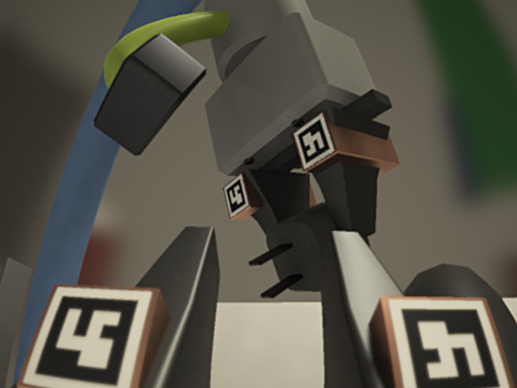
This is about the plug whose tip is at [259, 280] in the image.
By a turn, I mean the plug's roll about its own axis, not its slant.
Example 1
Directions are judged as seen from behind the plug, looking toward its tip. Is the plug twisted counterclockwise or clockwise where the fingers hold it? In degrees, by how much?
Counterclockwise, 12 deg
